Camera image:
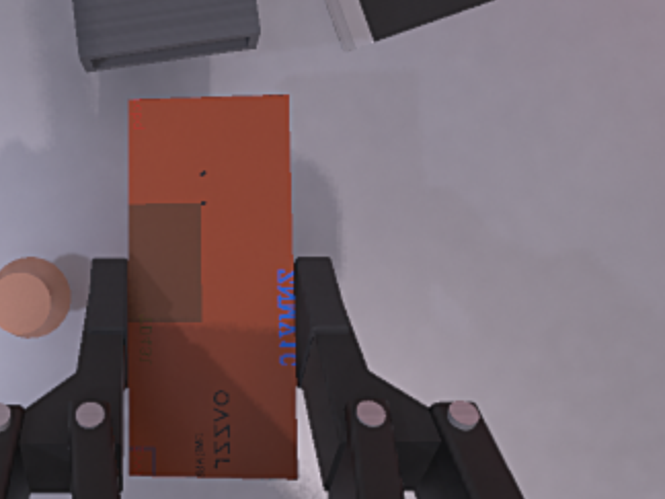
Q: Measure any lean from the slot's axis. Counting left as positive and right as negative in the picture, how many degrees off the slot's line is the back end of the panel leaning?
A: 6.7°
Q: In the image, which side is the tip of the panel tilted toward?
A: Right
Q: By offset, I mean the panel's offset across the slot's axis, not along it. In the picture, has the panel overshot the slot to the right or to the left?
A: It has overshot to the right.
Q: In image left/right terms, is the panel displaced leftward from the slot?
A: No
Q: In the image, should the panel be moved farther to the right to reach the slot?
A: No
